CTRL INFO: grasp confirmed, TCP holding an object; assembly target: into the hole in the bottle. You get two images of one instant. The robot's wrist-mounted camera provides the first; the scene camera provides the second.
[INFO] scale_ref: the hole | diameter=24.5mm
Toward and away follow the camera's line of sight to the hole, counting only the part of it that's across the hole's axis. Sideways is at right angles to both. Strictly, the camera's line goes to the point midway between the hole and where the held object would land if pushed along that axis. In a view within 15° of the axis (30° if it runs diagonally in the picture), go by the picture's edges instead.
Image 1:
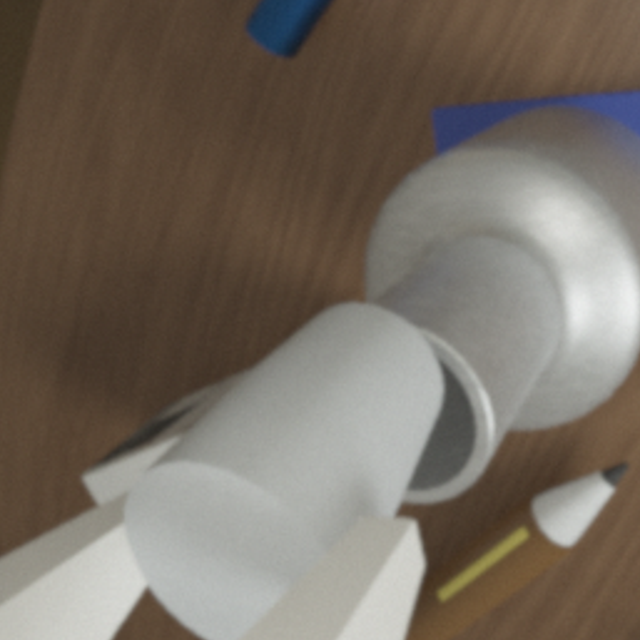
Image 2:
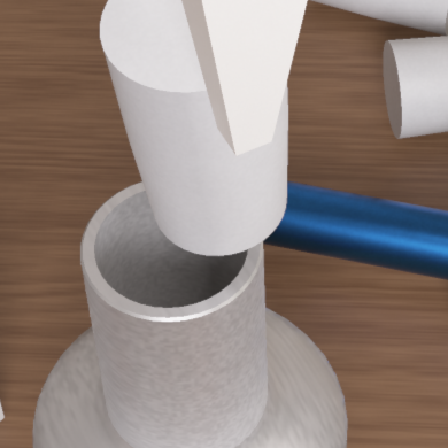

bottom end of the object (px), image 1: (369, 375)
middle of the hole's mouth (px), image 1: (396, 416)
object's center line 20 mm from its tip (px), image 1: (309, 456)
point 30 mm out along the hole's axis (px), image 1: (304, 529)
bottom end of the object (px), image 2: (219, 199)
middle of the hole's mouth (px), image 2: (171, 244)
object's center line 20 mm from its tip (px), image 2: (207, 119)
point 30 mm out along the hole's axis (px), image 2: (158, 116)
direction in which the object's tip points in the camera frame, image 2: [0.10, 0.62, 0.78]
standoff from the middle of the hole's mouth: 5.9 mm
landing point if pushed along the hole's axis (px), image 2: (221, 223)
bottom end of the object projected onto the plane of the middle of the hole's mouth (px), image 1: (385, 358)
